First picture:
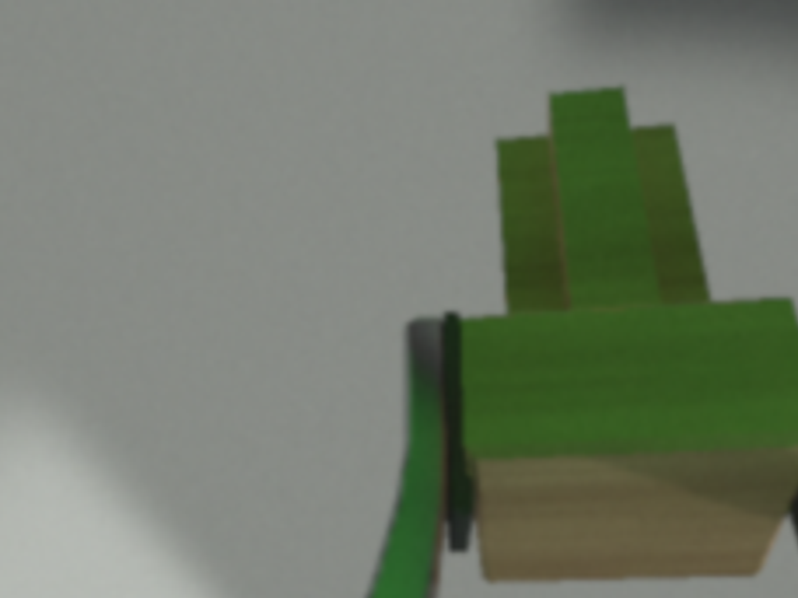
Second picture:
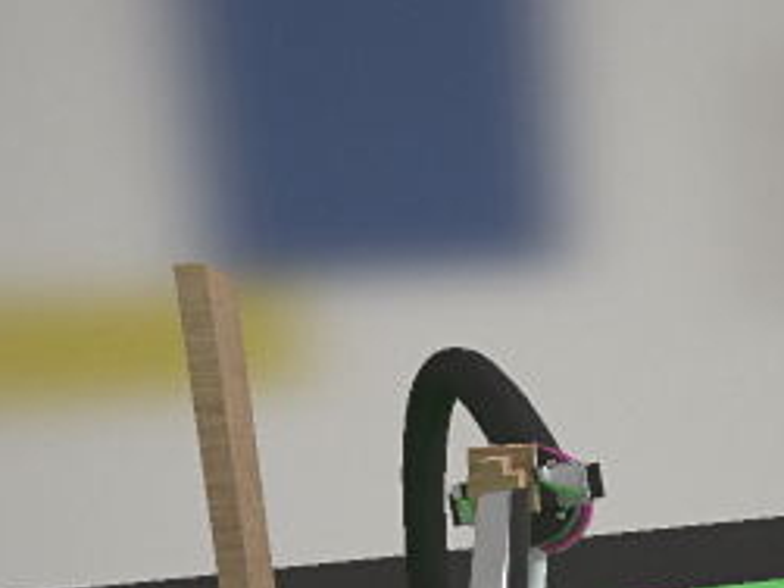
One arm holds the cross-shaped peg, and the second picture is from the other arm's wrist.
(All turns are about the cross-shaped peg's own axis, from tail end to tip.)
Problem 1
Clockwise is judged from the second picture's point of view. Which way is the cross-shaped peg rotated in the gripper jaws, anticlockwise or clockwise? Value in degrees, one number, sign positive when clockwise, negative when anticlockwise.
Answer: +8

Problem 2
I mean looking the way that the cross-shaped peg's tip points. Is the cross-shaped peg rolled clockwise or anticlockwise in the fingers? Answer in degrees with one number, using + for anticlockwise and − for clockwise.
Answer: +8

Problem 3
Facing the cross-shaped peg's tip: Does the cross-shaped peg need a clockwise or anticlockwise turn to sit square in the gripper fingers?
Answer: anticlockwise

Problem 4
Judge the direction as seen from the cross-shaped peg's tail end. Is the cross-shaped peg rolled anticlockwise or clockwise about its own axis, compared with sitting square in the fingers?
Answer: anticlockwise
